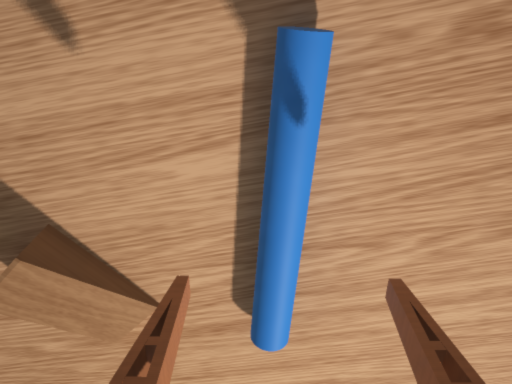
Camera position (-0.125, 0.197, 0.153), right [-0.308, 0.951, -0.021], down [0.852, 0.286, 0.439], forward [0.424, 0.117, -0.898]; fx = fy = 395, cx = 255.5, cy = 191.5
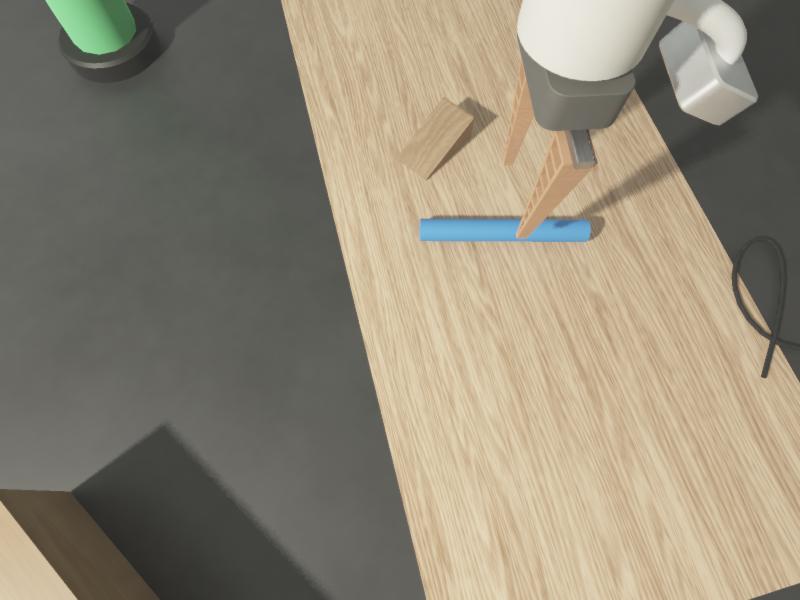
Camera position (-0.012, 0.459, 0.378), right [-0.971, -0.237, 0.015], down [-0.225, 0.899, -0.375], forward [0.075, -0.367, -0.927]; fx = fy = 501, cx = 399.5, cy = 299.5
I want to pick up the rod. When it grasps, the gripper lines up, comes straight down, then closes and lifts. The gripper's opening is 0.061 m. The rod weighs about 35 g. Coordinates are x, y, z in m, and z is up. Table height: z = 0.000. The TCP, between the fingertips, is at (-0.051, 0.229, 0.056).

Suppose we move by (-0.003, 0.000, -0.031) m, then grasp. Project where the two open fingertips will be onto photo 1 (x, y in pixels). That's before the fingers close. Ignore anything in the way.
(206, 227) and (368, 228)

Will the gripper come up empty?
Yes

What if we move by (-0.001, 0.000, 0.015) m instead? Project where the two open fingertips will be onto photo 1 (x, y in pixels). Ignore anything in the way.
(181, 319) and (403, 322)

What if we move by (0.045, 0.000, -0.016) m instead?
(169, 344) and (323, 347)

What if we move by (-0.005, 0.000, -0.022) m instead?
(203, 234) and (376, 236)

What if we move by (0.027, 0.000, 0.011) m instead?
(163, 372) and (358, 376)

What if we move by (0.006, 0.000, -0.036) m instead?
(202, 237) and (354, 238)

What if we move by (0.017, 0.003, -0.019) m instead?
(195, 289) and (360, 291)

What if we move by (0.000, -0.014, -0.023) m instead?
(163, 233) and (333, 235)
